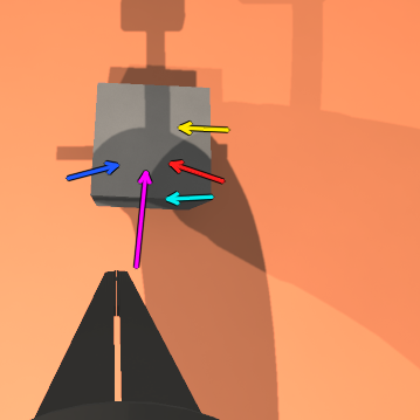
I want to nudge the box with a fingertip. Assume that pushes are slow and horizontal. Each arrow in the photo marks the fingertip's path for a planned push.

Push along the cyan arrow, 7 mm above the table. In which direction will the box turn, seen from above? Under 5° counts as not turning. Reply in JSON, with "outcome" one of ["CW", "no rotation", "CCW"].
{"outcome": "CW"}
